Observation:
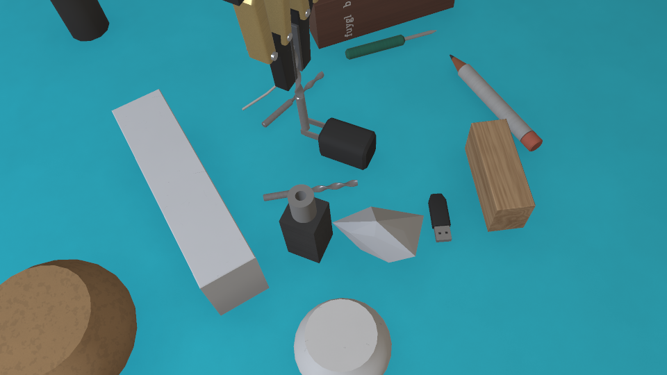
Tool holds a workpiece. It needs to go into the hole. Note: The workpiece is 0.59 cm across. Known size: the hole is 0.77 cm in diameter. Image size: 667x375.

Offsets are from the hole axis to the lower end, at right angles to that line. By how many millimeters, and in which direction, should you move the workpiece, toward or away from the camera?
40.9 mm toward the camera

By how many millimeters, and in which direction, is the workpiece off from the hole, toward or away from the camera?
40.9 mm away from the camera

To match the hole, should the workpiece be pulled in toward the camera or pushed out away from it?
Pulled in

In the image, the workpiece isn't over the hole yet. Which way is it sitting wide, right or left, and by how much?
Right, 11.8 mm
